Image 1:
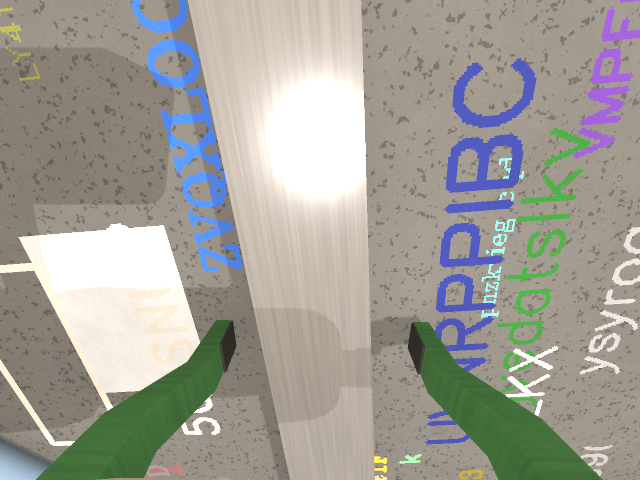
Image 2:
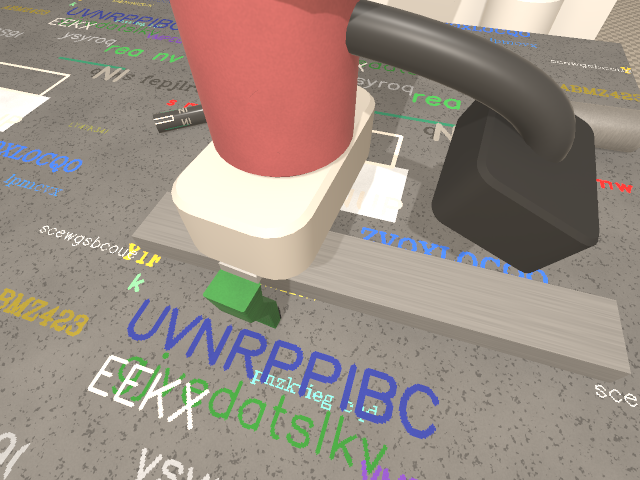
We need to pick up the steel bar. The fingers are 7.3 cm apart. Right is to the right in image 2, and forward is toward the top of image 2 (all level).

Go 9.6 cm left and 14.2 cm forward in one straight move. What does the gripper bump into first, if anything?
The steel bar
